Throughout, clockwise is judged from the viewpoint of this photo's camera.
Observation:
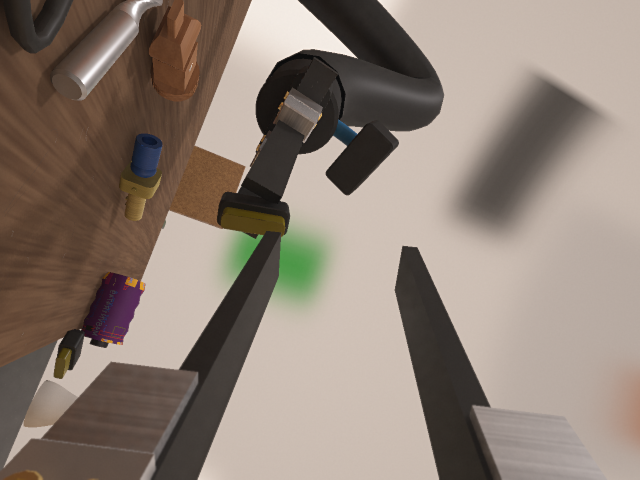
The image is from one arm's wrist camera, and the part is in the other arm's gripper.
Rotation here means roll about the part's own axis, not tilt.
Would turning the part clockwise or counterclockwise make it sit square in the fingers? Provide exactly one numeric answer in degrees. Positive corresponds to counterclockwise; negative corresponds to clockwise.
-18

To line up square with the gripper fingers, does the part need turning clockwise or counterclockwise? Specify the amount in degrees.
clockwise, 18°

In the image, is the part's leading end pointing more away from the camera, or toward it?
toward
